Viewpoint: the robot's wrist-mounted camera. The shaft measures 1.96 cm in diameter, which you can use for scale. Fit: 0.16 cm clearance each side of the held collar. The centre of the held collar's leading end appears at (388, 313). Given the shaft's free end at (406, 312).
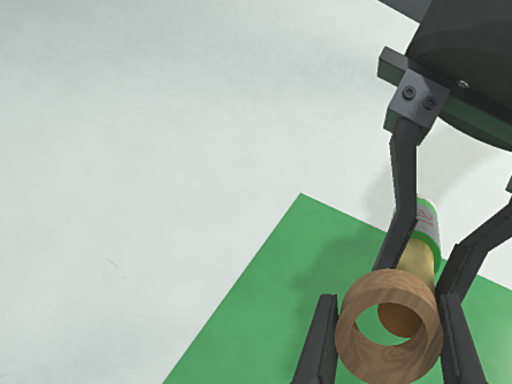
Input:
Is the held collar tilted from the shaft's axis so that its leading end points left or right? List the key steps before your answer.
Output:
Leading end at (388, 313)
10 mm back along its center line: (389, 330)
If it were straight, that would be at (385, 332)
The difference has a component of 3.0 px right
At about 3.29 px/mm, that's 3.0 / 3.29 = 0.9 mm
Its back end leans asin(0.9 / 10) = 5° that way, so its leading end points left
Final answer: Left
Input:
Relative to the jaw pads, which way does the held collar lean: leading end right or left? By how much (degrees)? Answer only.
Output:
0 degrees
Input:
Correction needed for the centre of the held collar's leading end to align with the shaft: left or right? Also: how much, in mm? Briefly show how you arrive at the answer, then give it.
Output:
Leading end at (388, 313), shaft at (406, 312)
Gap along the axis ≈ 2.2 mm
Pushed straight on, it lands at (389, 310)
Its miss has a component of 17.0 px left
Scale that way ≈ 2.99 px/mm
Offset = 17.0 / 2.99 = 5.7 mm
Final answer: Right, 5.7 mm
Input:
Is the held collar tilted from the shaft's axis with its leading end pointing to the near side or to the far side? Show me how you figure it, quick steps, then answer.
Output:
If it were straight, the held collar would be seen about 32° from end-on
It's seen about 29° from end-on
Its back end leans 32 - 29 = 3° to the near side, so its leading end points to the far side
Final answer: Far side
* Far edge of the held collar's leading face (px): (383, 357)
